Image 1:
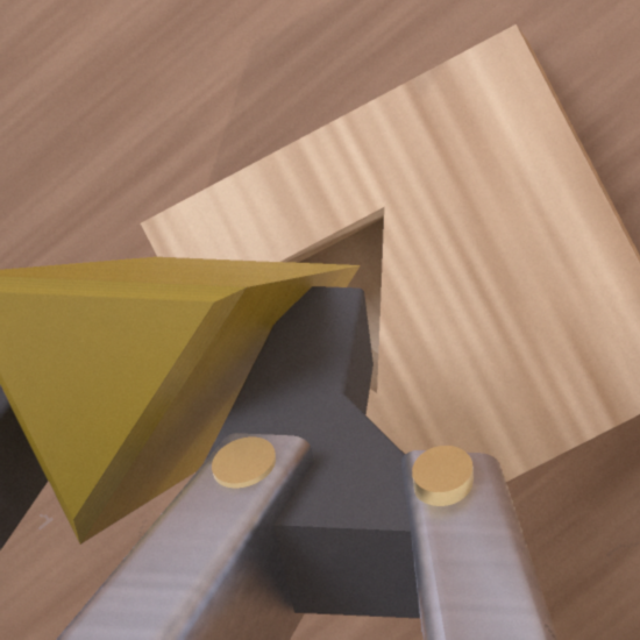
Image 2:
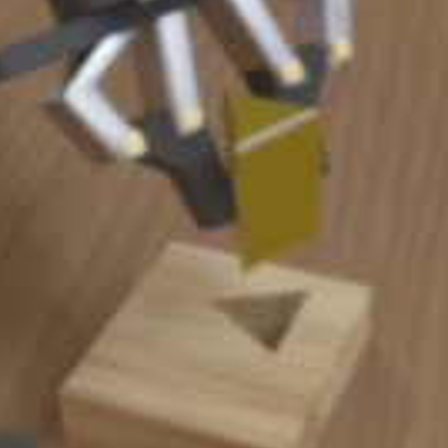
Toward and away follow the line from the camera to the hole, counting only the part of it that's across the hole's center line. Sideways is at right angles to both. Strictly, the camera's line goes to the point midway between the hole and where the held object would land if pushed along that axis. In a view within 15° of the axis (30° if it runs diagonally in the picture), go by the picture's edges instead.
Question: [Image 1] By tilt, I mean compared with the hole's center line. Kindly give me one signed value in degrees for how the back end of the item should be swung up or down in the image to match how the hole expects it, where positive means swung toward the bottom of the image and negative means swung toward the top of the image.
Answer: +2°

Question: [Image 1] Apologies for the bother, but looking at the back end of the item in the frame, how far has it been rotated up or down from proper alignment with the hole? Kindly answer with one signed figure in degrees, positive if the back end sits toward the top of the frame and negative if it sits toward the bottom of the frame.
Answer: +2°

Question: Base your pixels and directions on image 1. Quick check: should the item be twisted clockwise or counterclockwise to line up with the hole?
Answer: counterclockwise

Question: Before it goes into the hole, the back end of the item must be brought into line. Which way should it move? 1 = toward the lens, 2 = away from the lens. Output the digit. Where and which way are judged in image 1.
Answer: 2

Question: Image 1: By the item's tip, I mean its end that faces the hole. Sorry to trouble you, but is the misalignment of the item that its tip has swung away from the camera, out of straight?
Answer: Yes
